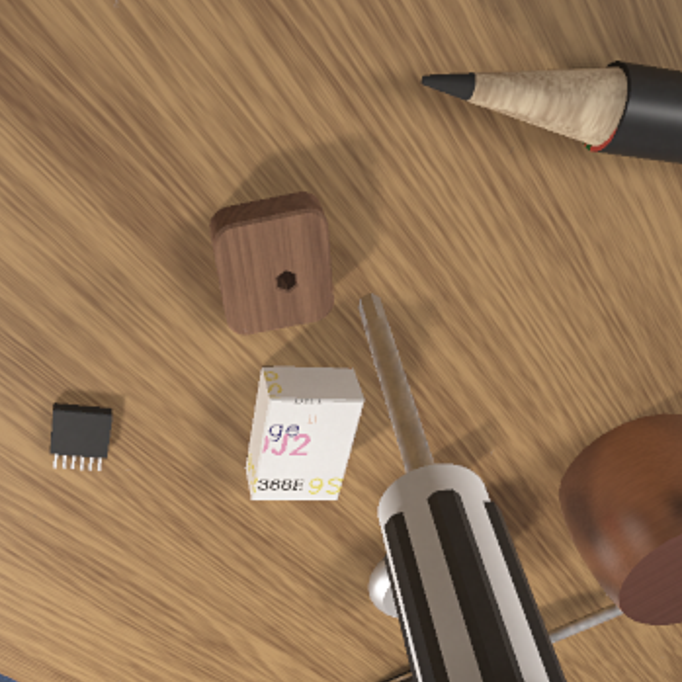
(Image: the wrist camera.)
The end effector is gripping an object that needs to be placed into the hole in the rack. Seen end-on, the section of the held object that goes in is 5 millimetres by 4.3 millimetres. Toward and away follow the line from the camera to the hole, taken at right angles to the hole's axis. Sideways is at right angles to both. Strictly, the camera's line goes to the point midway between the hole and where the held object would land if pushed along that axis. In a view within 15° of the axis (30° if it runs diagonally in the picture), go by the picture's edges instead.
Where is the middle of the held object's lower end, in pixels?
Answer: [369, 302]
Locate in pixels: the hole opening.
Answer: [287, 281]
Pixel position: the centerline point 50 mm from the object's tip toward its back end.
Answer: [415, 451]
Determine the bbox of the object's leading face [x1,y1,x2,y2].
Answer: [358, 292, 379, 312]
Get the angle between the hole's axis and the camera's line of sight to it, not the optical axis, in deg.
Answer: 32 degrees
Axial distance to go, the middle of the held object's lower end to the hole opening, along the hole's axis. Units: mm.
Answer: 28.0 mm
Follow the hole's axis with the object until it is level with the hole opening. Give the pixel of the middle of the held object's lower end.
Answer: [342, 238]
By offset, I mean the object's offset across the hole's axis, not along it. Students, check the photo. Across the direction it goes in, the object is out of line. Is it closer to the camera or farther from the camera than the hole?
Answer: Closer
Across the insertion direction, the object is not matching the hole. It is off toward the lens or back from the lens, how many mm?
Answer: Toward the lens, 4.9 mm.
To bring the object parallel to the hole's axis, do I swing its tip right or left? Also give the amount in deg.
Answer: Left, 3 degrees
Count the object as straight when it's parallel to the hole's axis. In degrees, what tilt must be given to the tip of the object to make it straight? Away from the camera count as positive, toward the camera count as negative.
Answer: -2°
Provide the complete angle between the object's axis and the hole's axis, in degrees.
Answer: 4 degrees
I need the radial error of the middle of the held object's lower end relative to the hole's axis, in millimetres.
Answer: 16.5 mm
